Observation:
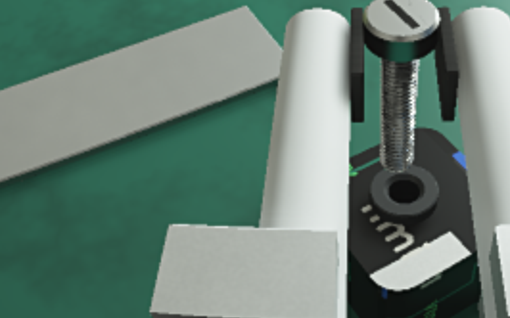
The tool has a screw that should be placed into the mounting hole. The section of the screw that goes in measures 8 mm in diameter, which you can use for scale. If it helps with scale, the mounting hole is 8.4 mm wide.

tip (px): x=396, y=161
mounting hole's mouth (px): x=404, y=188
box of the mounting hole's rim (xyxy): [387, 176, 420, 201]
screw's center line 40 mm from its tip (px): x=400, y=34
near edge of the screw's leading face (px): x=395, y=173
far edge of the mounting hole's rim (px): x=404, y=176
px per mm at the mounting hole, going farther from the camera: 2.9
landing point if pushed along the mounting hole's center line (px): x=394, y=202
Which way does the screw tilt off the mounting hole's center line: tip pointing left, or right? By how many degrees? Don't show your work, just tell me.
left, 0.2°
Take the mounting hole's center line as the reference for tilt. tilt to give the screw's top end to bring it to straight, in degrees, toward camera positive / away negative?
-1.9°
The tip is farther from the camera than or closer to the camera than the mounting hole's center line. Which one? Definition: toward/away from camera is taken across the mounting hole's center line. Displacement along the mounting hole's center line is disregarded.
closer
